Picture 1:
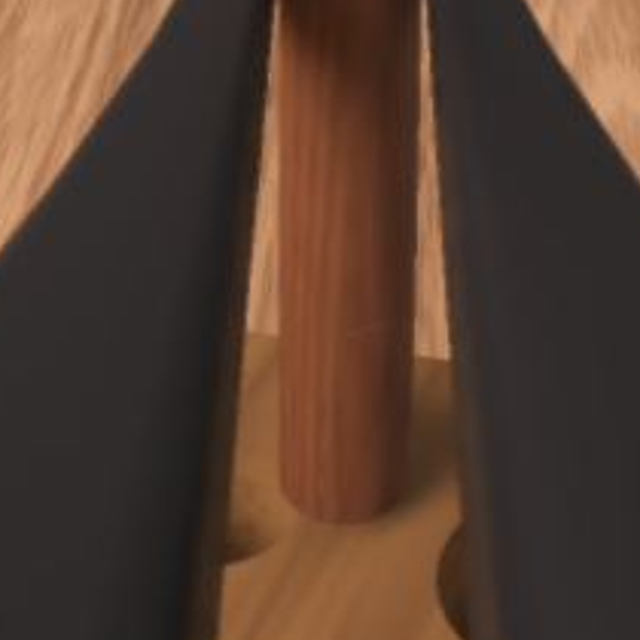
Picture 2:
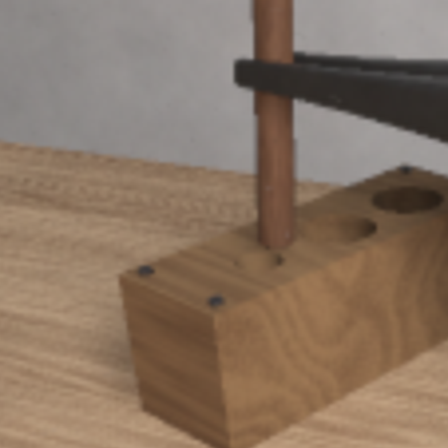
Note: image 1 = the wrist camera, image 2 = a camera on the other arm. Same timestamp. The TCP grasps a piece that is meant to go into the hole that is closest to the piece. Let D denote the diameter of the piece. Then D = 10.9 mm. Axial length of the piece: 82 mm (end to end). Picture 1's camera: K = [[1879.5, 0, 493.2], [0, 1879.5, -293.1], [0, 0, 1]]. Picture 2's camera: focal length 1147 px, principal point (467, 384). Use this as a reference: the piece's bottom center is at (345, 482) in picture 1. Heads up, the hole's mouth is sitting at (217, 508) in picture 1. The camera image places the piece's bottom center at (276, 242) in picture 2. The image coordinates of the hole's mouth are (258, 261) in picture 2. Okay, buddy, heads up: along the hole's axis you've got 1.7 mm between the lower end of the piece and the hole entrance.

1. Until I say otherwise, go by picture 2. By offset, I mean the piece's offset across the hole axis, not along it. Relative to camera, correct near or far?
Near
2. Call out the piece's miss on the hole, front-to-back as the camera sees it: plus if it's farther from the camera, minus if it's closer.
+9.1 mm
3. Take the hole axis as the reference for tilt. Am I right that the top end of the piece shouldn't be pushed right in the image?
Yes
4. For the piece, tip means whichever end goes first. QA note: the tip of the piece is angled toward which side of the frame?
Left
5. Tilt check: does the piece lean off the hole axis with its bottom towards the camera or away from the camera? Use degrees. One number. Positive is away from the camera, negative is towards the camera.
-1
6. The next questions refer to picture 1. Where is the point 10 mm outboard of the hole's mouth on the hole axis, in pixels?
(208, 402)
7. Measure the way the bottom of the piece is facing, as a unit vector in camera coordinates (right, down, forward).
[-0.03, 0.95, 0.30]
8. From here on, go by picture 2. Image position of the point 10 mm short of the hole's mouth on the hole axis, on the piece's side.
(255, 229)
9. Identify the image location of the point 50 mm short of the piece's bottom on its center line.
(273, 70)
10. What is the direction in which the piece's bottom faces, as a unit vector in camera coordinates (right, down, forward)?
[-0.07, 0.88, 0.46]
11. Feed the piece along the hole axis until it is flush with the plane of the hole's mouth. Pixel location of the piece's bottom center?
(276, 247)
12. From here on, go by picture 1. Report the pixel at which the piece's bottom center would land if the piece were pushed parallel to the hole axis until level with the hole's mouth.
(346, 499)
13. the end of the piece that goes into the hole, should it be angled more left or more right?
right
